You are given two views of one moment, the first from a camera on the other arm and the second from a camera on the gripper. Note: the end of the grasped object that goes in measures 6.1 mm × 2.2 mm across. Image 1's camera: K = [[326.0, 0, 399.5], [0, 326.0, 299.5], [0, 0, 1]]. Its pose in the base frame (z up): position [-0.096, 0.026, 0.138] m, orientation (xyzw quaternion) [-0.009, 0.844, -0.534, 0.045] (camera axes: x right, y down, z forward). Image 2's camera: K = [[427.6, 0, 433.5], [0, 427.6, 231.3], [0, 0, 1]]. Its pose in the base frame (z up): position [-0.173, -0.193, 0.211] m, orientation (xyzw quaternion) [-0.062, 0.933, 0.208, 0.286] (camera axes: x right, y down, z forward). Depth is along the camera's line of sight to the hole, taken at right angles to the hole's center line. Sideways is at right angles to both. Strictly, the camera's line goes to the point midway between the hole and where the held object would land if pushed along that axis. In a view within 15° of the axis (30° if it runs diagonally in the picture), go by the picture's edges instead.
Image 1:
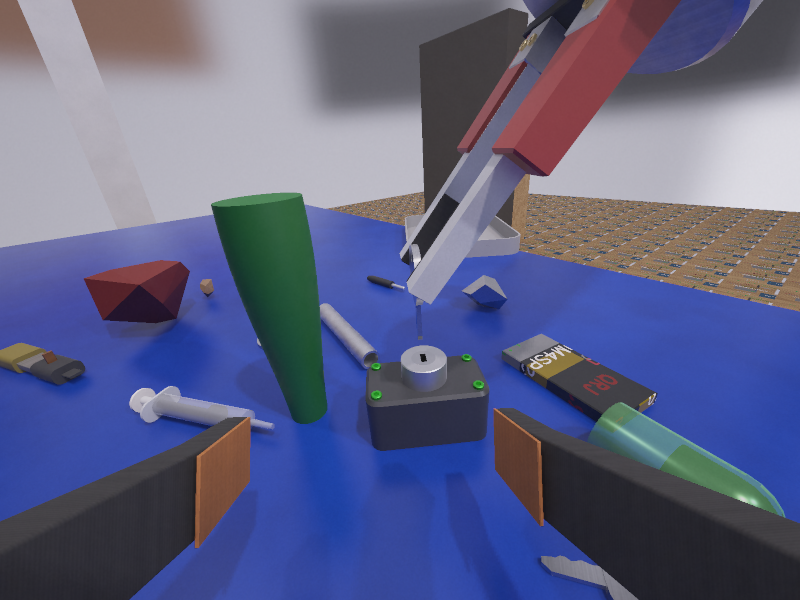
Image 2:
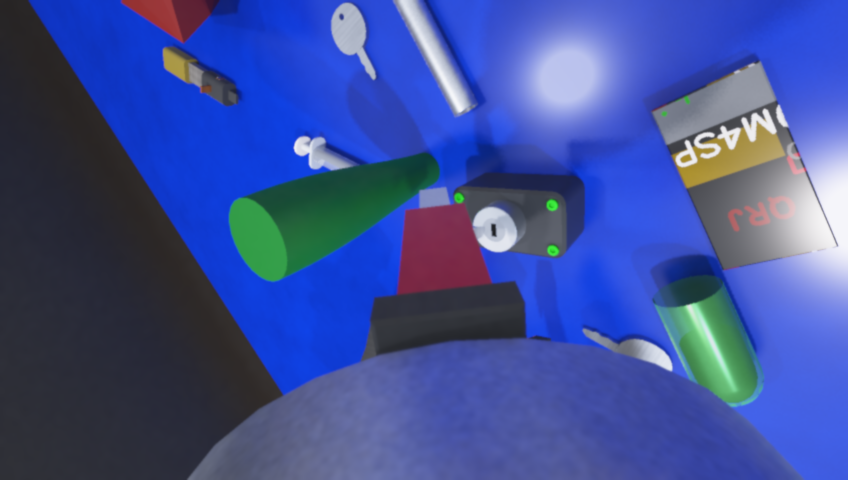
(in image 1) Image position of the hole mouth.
[423, 357]
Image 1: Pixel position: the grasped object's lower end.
[419, 338]
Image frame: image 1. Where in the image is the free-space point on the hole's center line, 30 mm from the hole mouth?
[421, 303]
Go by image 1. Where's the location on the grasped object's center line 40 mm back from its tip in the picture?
[414, 259]
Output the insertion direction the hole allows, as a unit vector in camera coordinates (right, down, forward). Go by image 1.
[0.07, 0.90, 0.43]
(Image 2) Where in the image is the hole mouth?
[493, 230]
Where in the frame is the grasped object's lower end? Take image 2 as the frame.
[482, 228]
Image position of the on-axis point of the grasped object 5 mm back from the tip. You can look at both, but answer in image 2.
[477, 231]
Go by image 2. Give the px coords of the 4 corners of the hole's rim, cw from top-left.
[490, 223], [496, 223], [496, 237], [491, 236]
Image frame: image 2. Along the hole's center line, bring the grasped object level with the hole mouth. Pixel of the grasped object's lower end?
[491, 221]
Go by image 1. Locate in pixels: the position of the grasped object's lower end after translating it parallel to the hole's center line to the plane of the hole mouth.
[420, 353]
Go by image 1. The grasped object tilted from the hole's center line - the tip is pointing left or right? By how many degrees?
right, 1°
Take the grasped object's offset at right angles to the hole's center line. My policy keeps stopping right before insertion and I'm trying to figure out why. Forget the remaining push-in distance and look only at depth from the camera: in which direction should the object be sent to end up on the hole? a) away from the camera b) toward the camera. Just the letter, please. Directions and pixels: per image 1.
b
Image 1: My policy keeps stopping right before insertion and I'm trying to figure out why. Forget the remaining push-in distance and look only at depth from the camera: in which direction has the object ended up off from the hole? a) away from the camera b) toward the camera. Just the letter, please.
a
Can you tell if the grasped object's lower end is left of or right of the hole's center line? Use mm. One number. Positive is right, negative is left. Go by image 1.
-1.3
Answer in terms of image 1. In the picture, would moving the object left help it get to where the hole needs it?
No
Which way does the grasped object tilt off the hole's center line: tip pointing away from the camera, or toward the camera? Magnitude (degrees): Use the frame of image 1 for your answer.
toward, 4°
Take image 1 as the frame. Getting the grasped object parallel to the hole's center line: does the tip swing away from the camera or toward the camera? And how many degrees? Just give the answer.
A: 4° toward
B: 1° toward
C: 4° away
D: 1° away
C
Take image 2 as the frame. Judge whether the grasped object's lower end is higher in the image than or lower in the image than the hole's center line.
higher
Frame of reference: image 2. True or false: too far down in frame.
False
